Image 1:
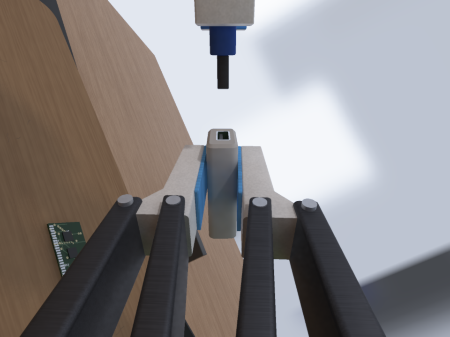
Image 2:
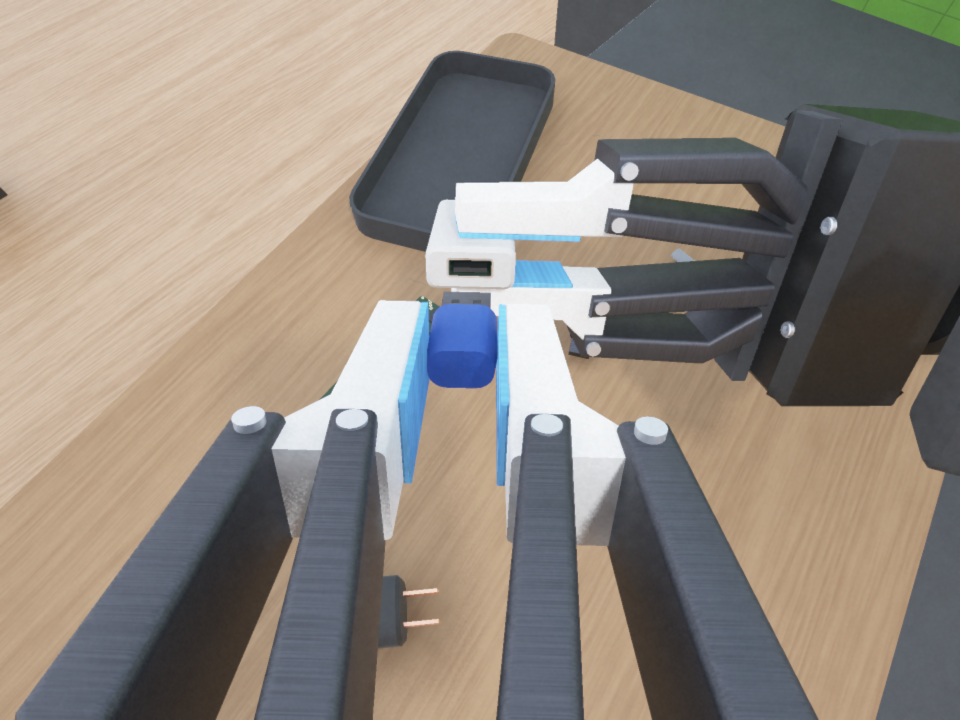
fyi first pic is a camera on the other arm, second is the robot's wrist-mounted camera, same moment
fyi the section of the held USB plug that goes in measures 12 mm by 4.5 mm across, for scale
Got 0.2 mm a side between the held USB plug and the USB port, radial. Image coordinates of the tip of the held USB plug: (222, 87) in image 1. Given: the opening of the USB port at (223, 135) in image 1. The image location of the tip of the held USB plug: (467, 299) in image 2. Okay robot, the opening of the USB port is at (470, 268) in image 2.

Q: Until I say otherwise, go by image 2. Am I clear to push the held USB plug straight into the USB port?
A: Yes. It's lined up and straight, so push it straight in.
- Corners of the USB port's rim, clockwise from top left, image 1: (217, 131), (228, 131), (229, 139), (217, 139)
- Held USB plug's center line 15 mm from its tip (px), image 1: (222, 46)
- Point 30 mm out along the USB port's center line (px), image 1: (222, 61)
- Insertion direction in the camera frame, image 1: [0.00, 0.91, 0.41]
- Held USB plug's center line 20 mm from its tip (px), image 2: (463, 338)
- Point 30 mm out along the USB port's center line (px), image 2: (465, 317)
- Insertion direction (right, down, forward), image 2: [0.02, -0.53, 0.85]
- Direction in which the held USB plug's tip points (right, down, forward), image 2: [0.02, -0.53, 0.85]
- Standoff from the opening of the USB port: 20.4 mm
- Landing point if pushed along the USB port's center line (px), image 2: (470, 268)
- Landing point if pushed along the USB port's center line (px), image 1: (223, 135)
